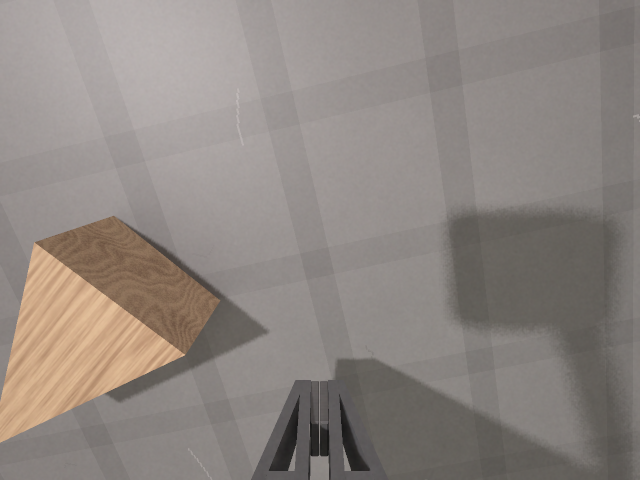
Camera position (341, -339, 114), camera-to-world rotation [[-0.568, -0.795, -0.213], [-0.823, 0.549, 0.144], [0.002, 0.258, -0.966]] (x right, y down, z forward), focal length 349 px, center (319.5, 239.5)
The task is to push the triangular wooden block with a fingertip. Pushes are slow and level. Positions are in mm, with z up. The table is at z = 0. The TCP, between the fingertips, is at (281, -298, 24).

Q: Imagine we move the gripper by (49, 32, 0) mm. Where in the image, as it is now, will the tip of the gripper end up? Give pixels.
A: (130, 331)

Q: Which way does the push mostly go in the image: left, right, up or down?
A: left

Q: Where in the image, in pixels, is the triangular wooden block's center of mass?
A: (106, 322)

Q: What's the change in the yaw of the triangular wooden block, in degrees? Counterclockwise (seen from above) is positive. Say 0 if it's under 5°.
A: 31

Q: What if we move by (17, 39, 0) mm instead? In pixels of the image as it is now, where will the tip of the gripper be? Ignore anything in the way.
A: (183, 418)

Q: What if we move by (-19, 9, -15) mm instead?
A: (328, 417)
